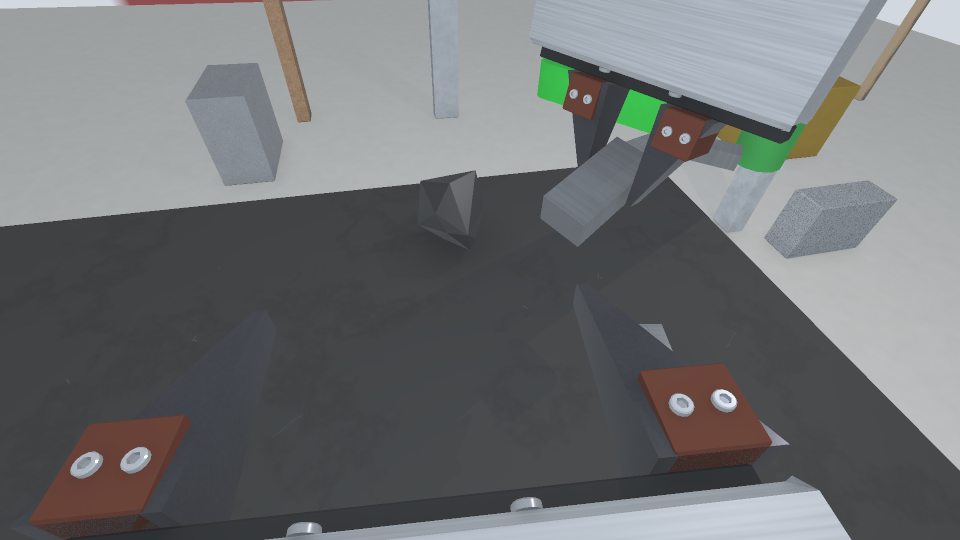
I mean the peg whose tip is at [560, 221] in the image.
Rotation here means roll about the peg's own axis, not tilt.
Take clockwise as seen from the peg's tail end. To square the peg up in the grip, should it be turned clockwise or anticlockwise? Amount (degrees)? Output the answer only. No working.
clockwise, 9°
